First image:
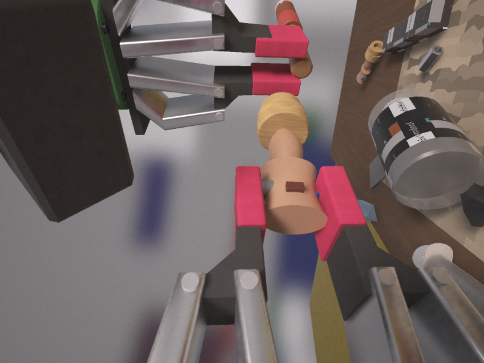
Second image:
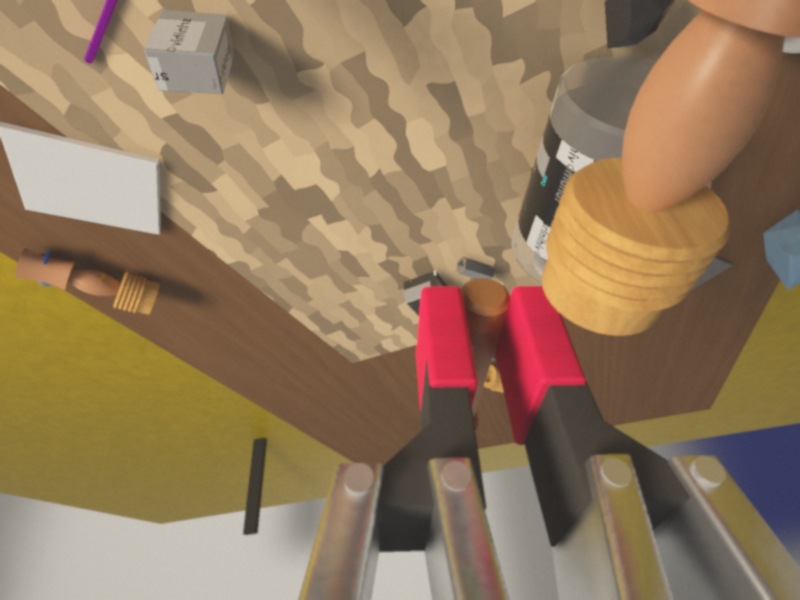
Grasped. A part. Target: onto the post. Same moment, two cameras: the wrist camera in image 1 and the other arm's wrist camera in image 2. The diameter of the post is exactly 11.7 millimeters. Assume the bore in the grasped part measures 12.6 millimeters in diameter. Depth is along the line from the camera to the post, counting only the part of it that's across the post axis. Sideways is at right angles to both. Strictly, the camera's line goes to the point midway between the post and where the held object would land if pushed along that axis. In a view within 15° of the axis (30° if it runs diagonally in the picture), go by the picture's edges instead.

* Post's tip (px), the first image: (302, 69)
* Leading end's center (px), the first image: (280, 111)
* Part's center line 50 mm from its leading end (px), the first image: (287, 172)
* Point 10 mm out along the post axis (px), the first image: (304, 77)
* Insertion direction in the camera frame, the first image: [0.04, -0.69, 0.72]
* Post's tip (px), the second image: (486, 292)
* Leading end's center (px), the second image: (600, 289)
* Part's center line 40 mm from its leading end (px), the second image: (706, 87)
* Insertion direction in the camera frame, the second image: [-0.03, 0.65, 0.76]
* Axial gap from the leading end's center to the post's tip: 11.4 mm
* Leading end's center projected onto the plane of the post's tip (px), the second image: (581, 324)
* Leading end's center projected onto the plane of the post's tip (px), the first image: (279, 101)
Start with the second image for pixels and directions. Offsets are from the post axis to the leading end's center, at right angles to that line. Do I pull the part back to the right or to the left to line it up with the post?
left
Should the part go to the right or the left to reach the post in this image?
The left
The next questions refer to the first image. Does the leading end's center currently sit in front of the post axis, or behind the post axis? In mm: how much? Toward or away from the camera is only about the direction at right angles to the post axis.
Behind, 15.0 mm
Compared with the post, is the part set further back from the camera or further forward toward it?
Further back
